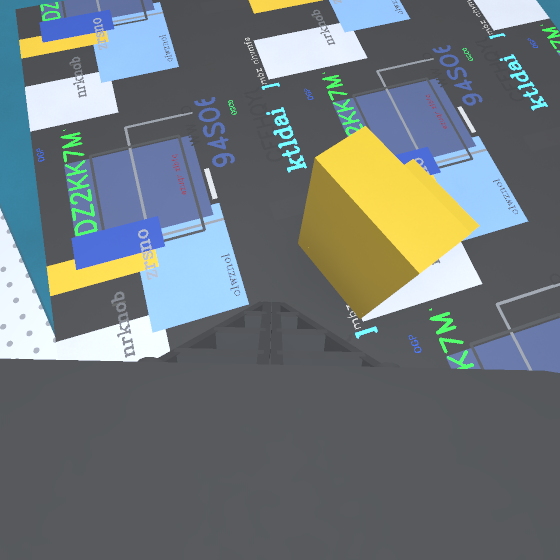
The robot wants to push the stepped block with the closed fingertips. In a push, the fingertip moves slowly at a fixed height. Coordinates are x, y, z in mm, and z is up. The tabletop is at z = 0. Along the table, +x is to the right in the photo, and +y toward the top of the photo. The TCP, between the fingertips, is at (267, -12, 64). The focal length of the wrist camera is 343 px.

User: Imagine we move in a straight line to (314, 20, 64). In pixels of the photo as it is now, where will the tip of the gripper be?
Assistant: (410, 216)

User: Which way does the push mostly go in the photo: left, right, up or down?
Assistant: right

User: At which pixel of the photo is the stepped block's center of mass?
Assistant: (374, 235)

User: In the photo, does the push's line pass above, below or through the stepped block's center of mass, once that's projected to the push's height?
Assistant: Below it

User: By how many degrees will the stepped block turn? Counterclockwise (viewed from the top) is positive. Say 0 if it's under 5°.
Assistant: 18

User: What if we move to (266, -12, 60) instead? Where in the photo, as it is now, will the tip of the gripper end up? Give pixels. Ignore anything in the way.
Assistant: (268, 312)

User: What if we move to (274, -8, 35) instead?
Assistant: (290, 314)
